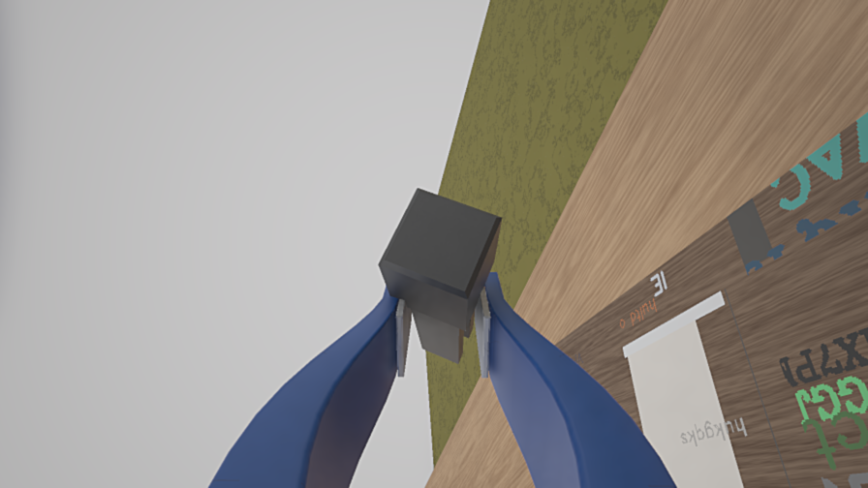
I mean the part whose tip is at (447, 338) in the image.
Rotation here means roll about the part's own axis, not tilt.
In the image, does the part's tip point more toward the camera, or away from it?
Away

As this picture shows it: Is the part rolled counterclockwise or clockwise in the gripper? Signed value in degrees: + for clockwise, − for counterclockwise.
23

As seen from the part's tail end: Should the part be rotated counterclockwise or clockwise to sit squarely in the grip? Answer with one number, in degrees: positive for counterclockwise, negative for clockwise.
23

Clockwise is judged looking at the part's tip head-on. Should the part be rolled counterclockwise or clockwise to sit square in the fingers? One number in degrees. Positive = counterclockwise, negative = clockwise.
-23

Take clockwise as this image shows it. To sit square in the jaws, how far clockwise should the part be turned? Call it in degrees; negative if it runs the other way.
-23
